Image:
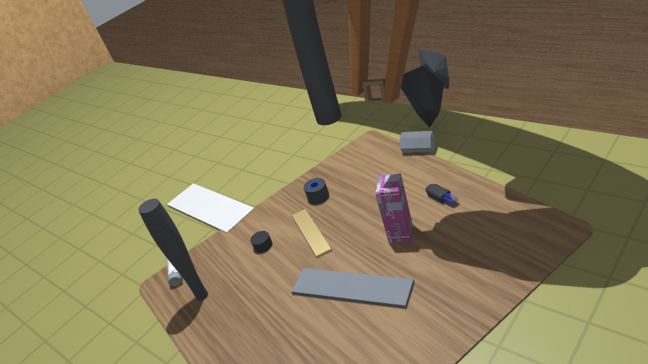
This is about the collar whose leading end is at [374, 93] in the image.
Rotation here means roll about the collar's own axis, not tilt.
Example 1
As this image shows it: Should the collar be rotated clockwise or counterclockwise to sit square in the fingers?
Clockwise
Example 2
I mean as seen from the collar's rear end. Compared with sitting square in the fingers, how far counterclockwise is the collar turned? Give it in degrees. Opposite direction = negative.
-16
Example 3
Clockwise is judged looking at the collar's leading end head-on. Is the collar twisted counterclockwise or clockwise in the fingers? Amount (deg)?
Counterclockwise, 16°
